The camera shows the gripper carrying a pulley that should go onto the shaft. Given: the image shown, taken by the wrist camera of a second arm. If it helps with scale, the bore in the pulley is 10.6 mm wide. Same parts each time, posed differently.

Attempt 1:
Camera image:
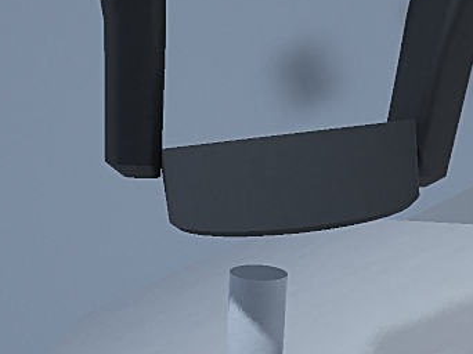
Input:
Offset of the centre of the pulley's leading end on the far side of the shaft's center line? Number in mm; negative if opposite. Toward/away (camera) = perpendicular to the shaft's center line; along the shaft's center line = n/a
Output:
-9.7
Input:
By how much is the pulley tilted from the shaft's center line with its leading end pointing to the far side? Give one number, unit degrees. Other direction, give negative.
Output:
3
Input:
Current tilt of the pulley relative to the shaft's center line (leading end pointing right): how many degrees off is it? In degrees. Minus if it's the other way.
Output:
9

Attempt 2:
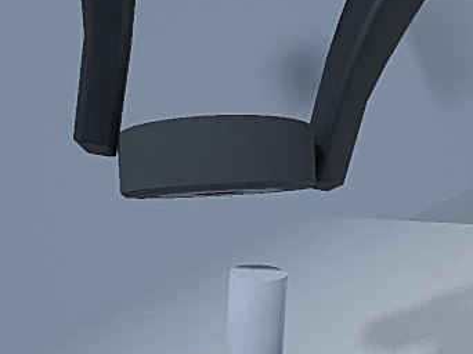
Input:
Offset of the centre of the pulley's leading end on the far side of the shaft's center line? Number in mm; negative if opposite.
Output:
7.1
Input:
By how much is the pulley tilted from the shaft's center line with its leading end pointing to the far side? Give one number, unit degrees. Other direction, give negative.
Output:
-7
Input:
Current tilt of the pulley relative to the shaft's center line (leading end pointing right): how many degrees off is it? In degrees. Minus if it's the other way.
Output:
6

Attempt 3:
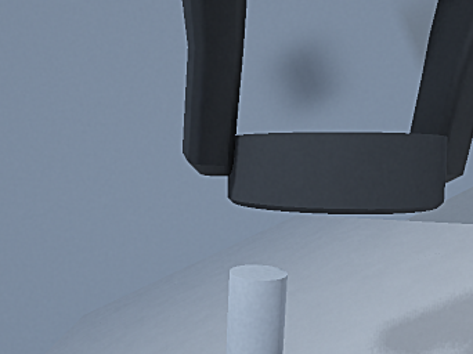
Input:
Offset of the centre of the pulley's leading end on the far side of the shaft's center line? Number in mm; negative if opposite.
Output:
1.7
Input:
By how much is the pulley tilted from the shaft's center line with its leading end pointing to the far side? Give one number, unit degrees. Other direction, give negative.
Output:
0
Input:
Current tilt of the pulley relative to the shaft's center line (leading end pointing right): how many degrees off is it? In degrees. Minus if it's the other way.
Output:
2

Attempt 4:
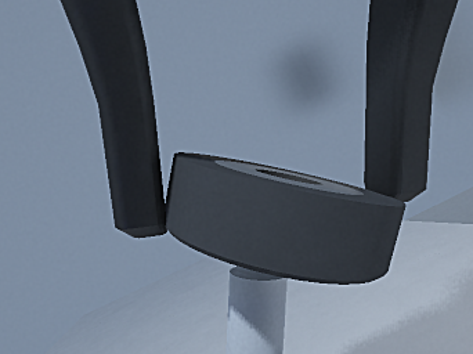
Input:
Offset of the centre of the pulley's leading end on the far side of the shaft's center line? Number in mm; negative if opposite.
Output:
-5.6
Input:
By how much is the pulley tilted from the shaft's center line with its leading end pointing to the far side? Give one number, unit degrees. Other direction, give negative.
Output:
2
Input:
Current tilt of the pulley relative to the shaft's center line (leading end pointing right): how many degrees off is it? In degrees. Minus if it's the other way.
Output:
-9

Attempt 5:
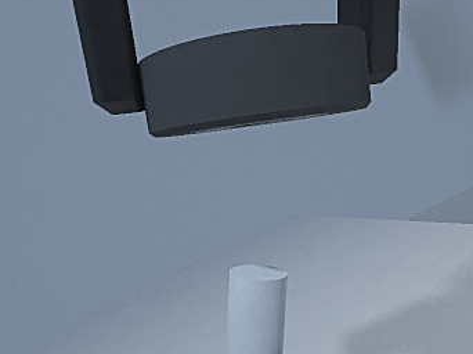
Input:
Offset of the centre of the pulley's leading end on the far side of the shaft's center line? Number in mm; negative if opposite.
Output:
-1.6
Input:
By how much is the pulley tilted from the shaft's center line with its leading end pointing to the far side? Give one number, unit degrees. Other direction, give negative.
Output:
3
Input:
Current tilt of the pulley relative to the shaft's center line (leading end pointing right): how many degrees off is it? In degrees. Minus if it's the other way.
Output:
11
